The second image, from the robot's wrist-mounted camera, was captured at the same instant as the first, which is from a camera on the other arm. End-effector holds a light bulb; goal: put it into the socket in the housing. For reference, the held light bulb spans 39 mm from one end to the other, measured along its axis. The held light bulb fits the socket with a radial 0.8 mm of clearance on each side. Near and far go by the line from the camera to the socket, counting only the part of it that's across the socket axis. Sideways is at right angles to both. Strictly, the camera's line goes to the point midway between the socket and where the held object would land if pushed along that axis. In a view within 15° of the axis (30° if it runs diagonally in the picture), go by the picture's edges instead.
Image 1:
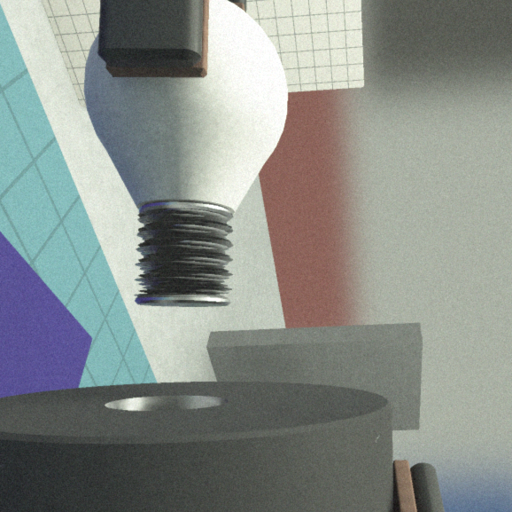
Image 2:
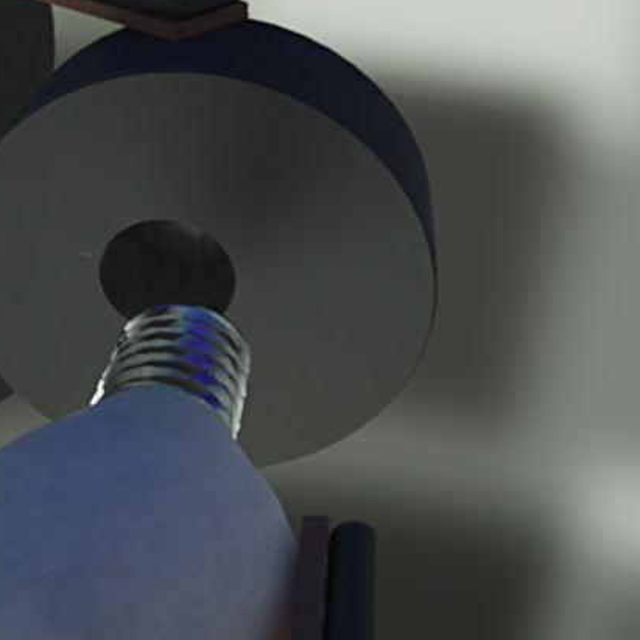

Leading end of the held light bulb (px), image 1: (183, 305)
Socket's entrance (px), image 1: (168, 402)
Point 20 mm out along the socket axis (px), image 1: (174, 230)
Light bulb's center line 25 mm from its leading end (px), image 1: (189, 111)
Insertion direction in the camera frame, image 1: [0.00, 0.99, -0.12]
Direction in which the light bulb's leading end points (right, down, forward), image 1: [0.00, 0.99, -0.12]
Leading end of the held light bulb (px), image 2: (185, 353)
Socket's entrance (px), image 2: (167, 278)
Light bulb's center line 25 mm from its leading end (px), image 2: (114, 585)
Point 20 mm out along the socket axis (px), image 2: (117, 413)
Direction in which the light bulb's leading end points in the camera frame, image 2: [-0.01, -0.45, 0.89]
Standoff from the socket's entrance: 11.3 mm
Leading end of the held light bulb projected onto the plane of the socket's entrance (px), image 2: (206, 283)
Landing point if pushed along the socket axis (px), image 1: (180, 398)
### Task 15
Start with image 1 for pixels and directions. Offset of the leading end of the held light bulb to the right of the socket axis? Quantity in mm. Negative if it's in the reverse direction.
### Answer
1.4
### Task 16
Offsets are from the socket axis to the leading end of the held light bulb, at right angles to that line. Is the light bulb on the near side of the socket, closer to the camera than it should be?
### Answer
No
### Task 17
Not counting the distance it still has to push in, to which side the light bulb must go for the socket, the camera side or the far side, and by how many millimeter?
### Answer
To the camera side, 3.6 mm.
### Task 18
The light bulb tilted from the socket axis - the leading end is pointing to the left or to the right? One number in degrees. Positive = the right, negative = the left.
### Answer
0.0
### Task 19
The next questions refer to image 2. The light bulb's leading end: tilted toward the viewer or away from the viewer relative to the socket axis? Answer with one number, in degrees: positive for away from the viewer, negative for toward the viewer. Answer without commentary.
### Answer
0.0
